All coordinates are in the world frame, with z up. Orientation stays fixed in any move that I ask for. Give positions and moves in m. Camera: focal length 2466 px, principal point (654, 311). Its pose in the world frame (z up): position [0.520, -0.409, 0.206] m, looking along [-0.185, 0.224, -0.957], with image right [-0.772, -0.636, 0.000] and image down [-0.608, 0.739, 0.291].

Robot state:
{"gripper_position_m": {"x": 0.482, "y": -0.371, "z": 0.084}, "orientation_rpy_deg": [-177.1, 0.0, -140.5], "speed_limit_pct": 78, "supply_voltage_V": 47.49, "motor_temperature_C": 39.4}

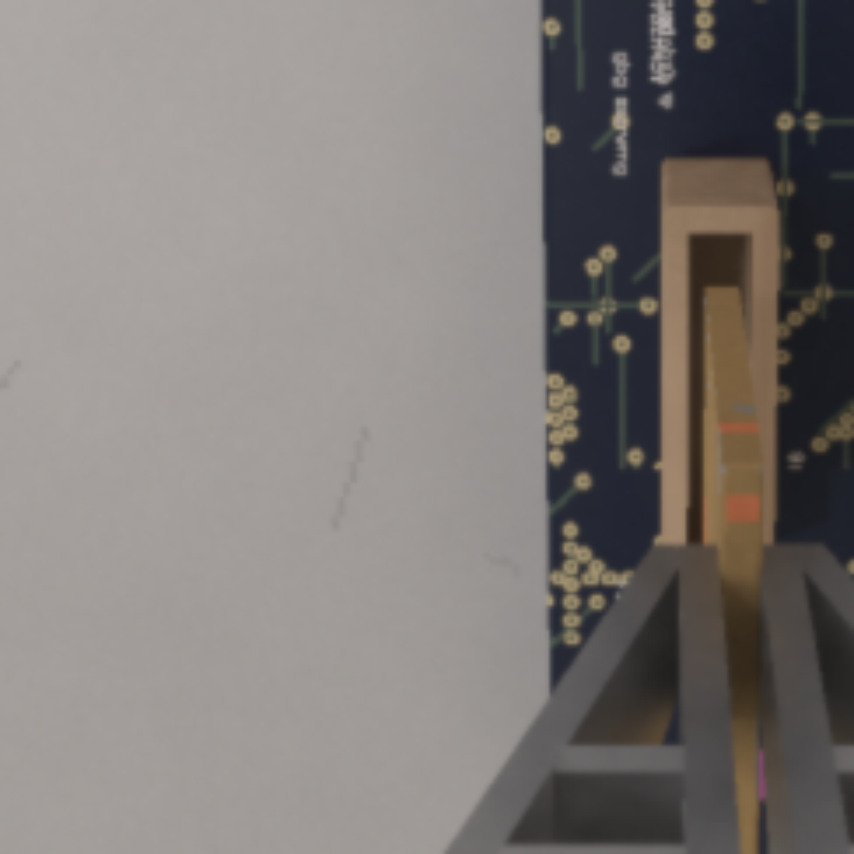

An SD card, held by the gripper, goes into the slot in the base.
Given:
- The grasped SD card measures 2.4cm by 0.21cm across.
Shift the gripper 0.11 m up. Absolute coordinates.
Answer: {"x": 0.482, "y": -0.371, "z": 0.194}
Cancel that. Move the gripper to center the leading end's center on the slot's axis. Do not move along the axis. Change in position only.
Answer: {"x": 0.000, "y": 0.000, "z": 0.000}
